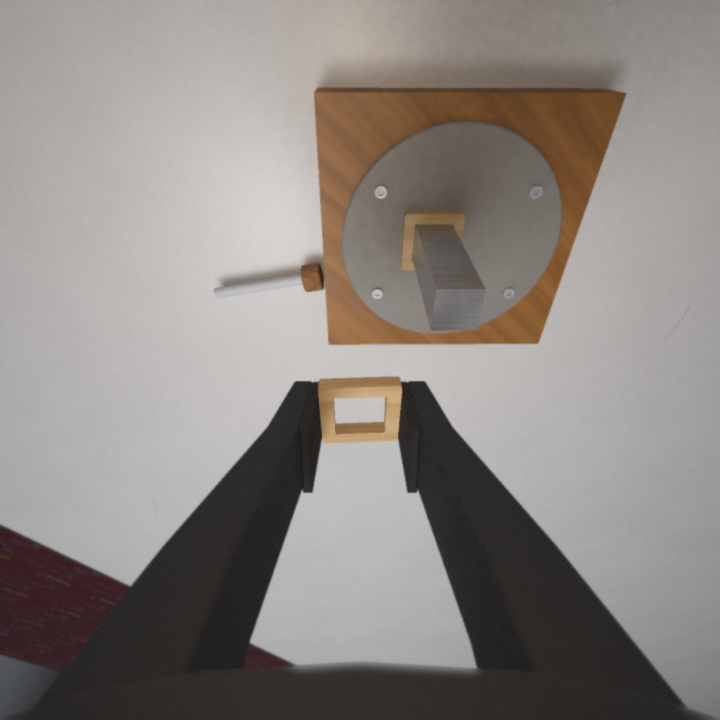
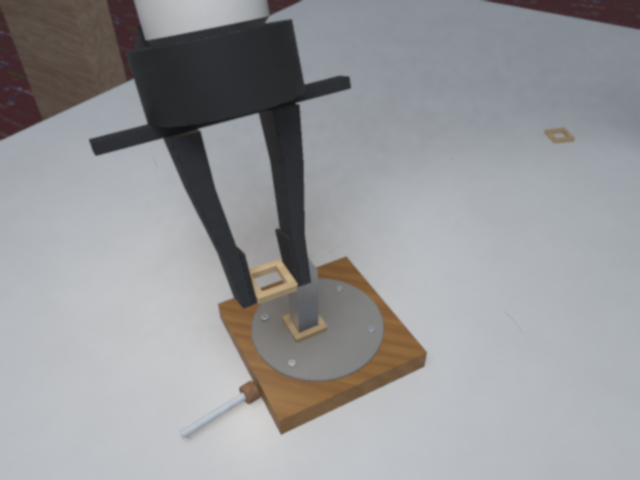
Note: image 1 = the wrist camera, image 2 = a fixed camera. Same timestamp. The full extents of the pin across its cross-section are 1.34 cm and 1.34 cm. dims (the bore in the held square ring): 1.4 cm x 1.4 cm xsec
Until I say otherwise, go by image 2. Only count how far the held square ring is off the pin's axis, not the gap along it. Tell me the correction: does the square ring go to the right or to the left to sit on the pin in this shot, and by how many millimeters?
To the right, 17.7 millimeters

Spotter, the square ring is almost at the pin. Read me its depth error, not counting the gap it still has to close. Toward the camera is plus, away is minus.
+29.3 mm

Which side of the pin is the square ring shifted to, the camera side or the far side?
The camera side, 29.3 mm.
